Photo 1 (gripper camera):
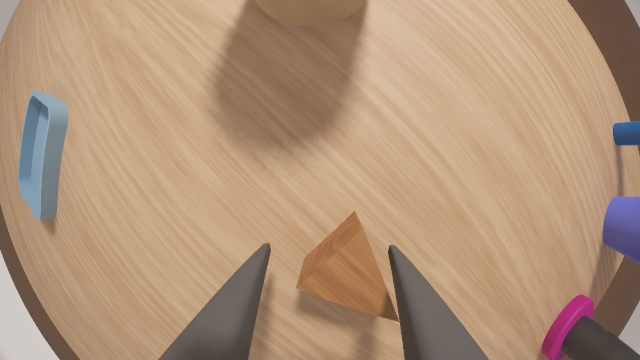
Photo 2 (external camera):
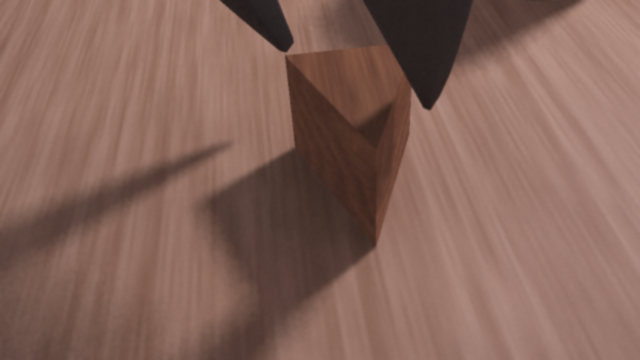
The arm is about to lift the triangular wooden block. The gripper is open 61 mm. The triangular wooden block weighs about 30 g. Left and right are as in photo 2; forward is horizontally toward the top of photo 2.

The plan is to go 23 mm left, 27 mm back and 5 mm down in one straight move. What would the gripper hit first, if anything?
The triangular wooden block
